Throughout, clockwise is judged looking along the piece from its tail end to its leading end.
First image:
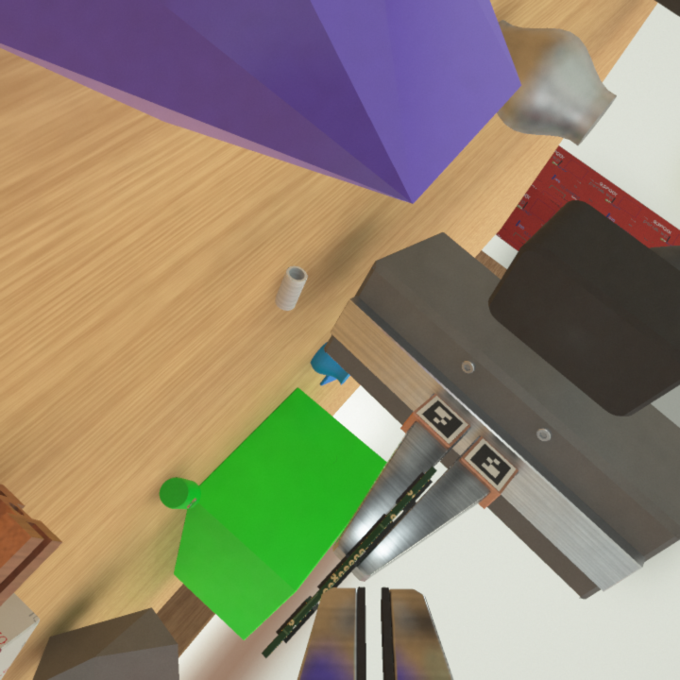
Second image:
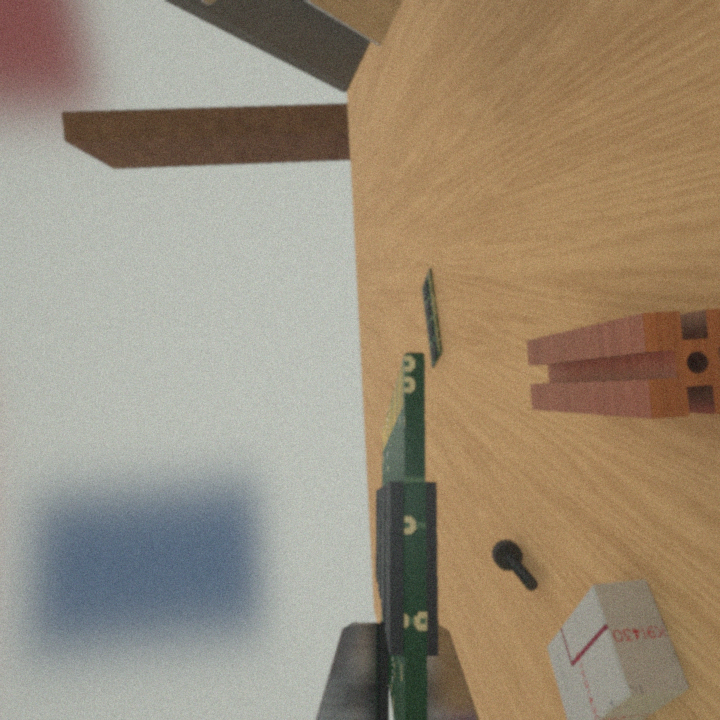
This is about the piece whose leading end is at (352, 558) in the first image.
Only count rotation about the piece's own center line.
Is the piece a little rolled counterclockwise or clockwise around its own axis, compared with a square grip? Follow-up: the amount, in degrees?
1 degree clockwise
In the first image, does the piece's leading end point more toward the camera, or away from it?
Toward
